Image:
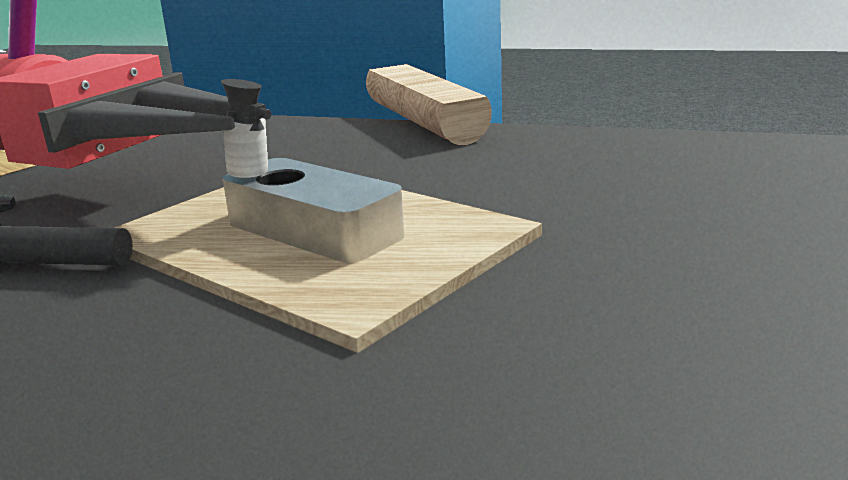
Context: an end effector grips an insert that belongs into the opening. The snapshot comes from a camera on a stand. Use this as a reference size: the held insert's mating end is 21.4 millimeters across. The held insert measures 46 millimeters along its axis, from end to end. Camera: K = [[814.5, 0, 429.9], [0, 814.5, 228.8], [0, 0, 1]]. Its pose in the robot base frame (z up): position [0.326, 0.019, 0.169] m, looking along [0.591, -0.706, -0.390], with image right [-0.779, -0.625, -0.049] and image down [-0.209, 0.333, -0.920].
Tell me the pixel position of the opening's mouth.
(280, 177)
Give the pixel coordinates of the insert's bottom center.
(247, 171)
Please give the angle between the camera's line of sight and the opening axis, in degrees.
72 degrees
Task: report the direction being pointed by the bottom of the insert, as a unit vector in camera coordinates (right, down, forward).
[-0.02, 0.92, 0.39]
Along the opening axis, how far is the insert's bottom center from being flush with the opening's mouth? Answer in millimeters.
3.0 mm
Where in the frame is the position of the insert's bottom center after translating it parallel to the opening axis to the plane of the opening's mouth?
(248, 176)
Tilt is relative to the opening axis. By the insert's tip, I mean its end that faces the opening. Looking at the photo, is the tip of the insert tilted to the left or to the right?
To the left.
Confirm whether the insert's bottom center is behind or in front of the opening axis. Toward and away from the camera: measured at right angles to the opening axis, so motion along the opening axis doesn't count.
Behind
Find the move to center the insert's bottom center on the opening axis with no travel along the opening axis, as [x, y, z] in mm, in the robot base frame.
[-15.9, -8.3, 0.0]
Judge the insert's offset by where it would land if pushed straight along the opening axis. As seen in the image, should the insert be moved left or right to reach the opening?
Right
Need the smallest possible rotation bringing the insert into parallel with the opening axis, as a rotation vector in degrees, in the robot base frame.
[-2, 3, 0]
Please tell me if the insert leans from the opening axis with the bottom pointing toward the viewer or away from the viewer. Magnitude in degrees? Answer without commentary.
Away, 1 degree
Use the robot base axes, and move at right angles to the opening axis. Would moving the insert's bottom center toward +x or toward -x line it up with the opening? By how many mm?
-x, 15.9 mm
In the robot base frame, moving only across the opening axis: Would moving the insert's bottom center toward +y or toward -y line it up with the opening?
-y
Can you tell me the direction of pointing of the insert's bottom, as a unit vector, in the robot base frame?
[0.06, 0.04, -1.00]
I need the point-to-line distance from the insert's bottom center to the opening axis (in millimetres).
17.9 mm
